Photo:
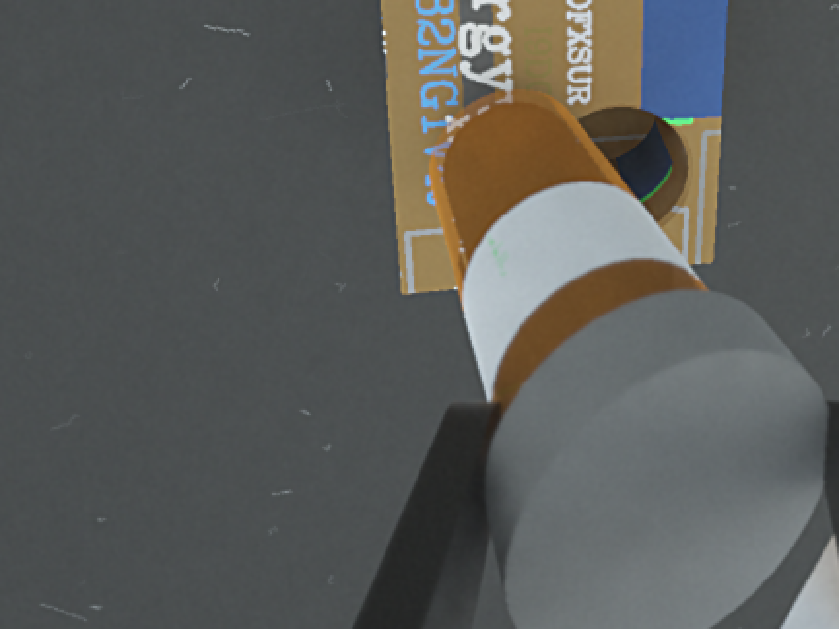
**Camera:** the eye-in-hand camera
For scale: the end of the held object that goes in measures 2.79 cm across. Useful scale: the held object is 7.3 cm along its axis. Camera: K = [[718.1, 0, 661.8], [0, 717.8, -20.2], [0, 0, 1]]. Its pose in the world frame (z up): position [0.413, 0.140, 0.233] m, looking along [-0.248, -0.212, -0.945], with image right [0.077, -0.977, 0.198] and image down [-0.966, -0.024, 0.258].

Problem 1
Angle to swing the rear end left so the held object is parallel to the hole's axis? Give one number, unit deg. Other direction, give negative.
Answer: 13

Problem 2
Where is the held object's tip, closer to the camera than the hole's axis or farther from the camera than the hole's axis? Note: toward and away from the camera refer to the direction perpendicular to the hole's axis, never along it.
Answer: Closer

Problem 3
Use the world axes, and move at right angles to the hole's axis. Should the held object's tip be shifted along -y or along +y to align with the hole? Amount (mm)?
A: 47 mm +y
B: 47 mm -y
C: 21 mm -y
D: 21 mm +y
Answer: C

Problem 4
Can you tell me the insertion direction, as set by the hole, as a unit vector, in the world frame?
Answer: [0.00, 0.00, -1.00]

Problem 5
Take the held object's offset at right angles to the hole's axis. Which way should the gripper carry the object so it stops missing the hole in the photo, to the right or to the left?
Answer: It should carry it to the right.

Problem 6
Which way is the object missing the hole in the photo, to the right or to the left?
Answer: It's missing it to the left.

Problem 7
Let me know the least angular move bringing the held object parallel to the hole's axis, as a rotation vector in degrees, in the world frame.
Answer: [-13, -2, 0]

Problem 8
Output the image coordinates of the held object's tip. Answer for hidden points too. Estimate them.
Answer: [507, 159]

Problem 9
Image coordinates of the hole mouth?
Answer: [617, 176]

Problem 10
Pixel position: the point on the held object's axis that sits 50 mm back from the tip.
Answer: [600, 342]

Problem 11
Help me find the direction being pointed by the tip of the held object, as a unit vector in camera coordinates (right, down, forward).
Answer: [-0.41, -0.23, 0.88]

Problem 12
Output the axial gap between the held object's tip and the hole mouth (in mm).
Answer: 4 mm

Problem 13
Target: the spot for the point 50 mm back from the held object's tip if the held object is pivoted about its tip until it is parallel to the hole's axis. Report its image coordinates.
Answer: [505, 370]

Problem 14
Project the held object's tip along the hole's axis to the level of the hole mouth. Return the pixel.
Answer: [508, 148]
